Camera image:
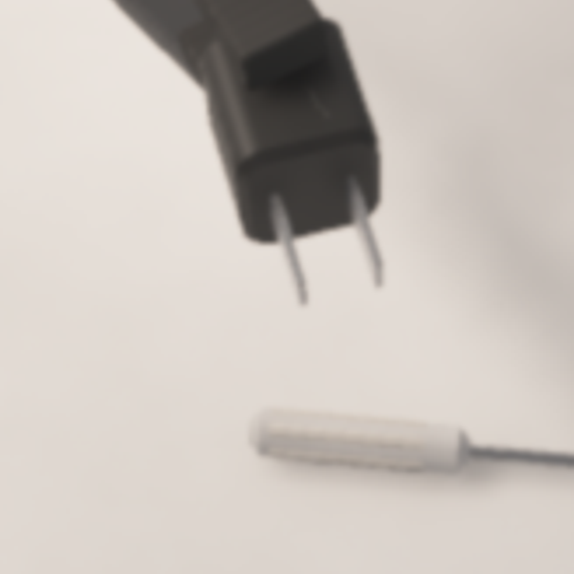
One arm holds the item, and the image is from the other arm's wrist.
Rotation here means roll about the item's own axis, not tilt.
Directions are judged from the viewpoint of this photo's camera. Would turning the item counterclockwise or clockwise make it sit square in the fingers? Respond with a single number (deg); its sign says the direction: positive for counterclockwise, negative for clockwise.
5
